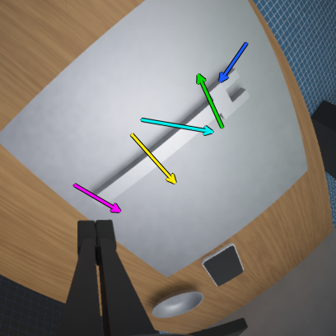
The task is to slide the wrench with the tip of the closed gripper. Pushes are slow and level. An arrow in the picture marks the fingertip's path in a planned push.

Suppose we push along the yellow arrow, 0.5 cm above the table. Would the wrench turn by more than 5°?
Yes.
